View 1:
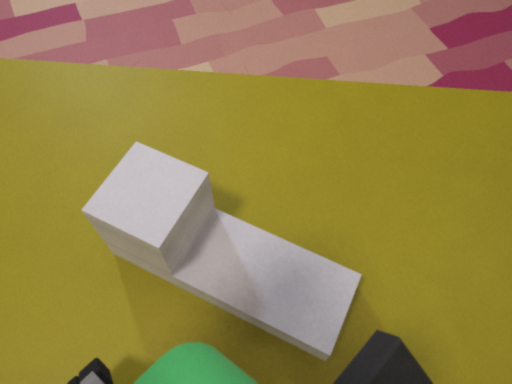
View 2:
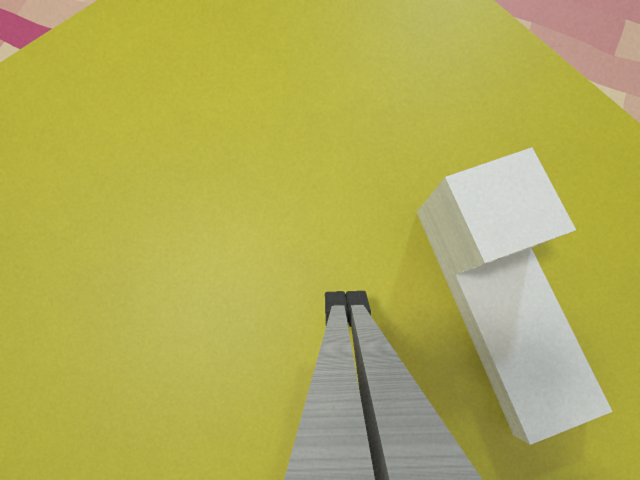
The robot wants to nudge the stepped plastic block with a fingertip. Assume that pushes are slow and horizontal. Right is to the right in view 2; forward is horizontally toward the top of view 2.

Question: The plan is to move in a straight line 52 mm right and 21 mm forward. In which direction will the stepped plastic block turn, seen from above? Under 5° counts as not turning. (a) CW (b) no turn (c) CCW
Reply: a
